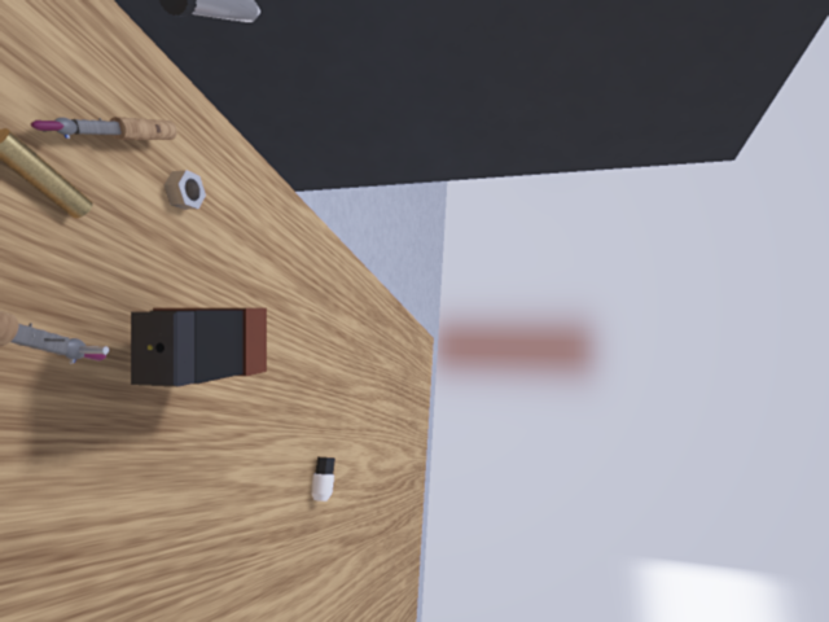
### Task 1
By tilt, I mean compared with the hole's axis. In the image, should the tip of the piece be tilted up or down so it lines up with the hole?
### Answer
up
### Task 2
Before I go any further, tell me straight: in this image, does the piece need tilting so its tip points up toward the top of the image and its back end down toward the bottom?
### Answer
Yes
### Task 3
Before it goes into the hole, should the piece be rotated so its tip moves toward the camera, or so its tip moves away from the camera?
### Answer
It should be rotated so its tip moves toward the camera.
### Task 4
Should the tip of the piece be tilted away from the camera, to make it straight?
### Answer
No
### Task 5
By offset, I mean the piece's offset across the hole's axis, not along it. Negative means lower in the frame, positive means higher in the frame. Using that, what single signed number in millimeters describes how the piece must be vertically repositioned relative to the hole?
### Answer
+1.2 mm
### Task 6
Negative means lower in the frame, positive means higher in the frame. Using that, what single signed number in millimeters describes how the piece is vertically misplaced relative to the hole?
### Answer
-1.2 mm
